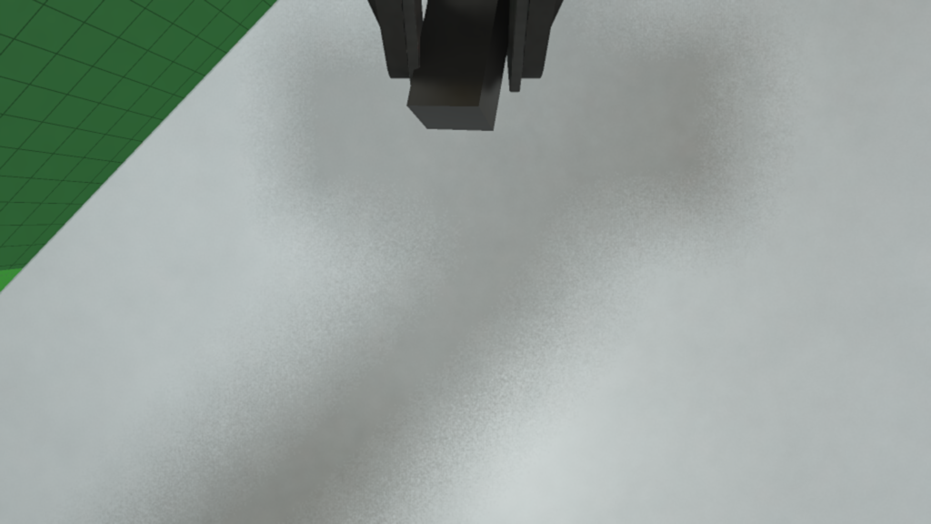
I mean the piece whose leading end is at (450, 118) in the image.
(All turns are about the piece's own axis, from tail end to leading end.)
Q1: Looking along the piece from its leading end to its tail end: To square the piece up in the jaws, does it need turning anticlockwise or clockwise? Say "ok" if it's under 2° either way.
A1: clockwise

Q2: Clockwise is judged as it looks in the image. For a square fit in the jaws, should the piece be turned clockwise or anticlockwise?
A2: clockwise

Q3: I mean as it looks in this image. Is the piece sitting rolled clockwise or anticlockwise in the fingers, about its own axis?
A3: anticlockwise

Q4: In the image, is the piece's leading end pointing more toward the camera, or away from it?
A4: toward
